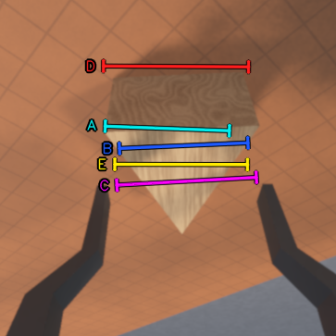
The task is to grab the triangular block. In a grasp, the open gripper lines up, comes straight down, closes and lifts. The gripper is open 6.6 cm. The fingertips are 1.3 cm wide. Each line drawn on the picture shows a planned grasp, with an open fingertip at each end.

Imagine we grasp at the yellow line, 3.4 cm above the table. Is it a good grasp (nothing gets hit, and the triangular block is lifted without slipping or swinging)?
Yes
